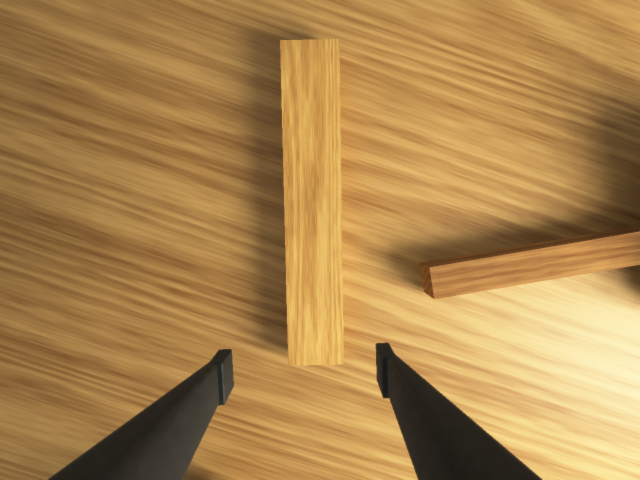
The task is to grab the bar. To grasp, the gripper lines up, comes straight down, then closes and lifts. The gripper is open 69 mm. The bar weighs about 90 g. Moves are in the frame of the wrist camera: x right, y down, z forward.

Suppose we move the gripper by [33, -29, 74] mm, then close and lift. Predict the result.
A finger hits the bar on the way in.

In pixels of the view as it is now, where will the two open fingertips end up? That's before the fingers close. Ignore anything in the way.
[307, 285] and [403, 282]

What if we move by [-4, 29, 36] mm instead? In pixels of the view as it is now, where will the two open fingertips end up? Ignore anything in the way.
[242, 392] and [358, 387]
